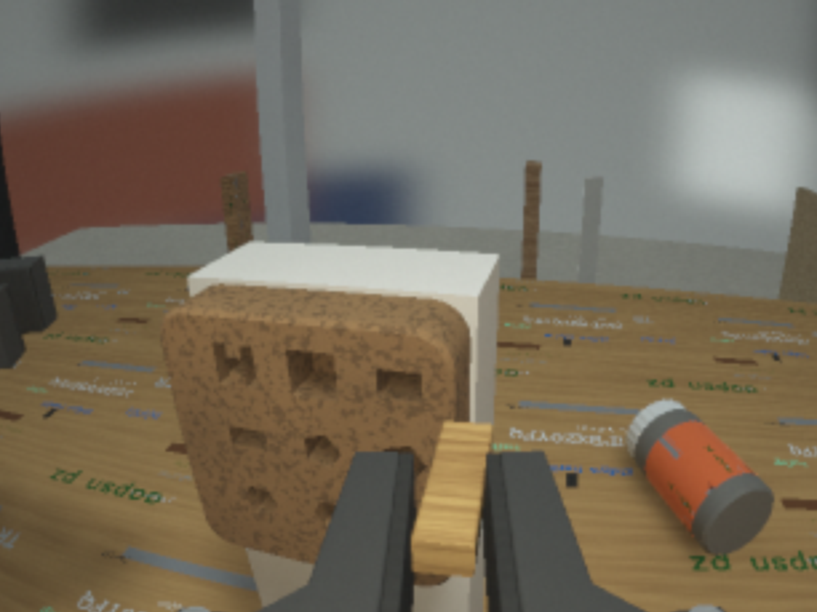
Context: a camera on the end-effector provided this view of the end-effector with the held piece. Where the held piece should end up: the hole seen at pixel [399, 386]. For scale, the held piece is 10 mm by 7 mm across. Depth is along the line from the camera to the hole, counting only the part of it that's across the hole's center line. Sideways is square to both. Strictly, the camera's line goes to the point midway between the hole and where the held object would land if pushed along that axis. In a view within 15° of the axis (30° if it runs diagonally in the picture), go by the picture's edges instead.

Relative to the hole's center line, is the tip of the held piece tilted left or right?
Left

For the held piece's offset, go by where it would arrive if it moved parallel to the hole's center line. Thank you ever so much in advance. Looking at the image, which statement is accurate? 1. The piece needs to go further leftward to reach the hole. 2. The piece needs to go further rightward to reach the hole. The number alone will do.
1

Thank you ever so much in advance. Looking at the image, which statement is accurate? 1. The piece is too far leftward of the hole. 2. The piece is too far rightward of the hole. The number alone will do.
2

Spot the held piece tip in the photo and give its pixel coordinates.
[467, 437]

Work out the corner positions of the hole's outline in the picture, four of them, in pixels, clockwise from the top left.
[375, 368], [422, 373], [422, 403], [377, 398]

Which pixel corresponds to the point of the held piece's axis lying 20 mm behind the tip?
[454, 501]

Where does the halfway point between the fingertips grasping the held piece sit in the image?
[449, 498]

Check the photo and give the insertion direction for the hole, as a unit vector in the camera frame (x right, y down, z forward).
[0.23, -0.42, 0.88]

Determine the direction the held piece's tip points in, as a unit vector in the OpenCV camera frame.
[0.14, -0.43, 0.89]

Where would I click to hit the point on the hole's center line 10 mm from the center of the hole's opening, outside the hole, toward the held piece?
[384, 409]

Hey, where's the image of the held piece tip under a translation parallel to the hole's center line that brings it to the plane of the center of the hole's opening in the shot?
[476, 413]
